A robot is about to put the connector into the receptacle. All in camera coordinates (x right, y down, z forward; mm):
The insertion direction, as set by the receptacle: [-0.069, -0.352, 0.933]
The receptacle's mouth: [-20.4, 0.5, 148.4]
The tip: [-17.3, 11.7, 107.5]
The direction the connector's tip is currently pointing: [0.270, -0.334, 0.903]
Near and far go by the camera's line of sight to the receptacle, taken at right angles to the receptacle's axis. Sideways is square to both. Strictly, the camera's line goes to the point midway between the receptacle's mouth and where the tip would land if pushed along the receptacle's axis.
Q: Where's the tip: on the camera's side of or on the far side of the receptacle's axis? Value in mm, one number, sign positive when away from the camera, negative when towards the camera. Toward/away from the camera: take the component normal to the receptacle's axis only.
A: -3.9

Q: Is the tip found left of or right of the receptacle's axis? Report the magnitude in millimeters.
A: 0.6 mm left

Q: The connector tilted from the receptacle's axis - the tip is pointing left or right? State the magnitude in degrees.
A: 19.3 degrees right
